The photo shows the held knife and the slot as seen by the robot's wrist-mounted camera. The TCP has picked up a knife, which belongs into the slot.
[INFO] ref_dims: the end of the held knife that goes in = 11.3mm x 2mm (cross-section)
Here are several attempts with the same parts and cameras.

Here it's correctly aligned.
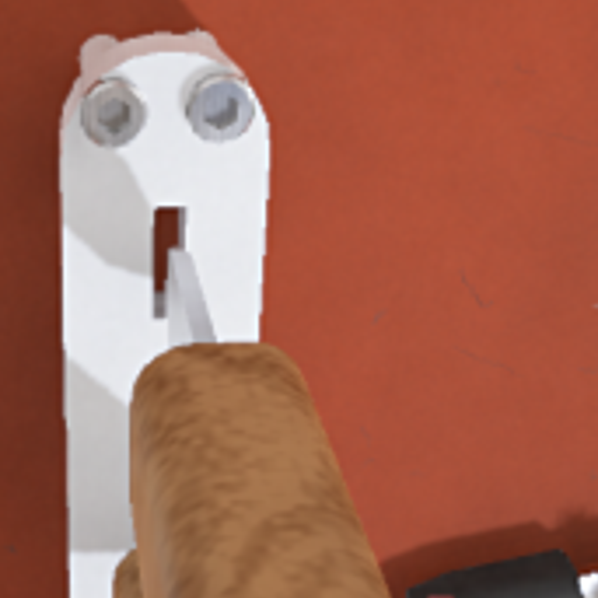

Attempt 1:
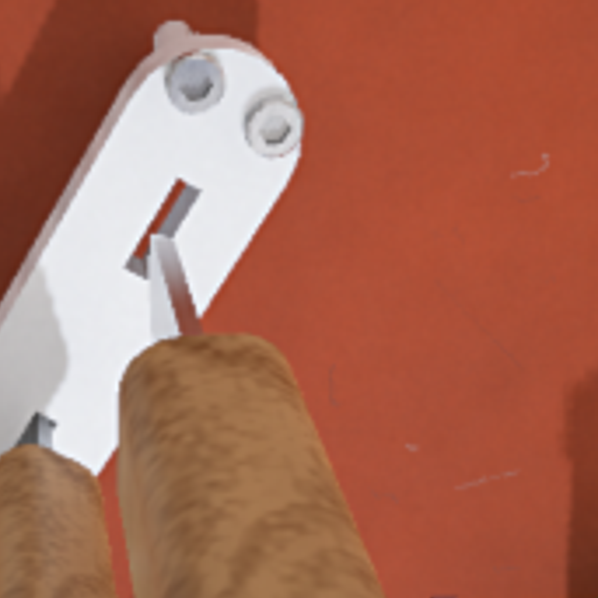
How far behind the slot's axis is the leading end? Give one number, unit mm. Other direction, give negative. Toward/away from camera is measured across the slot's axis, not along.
-5.4

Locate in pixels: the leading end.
(154, 263)

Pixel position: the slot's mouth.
(161, 230)

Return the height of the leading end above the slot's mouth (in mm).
22.8
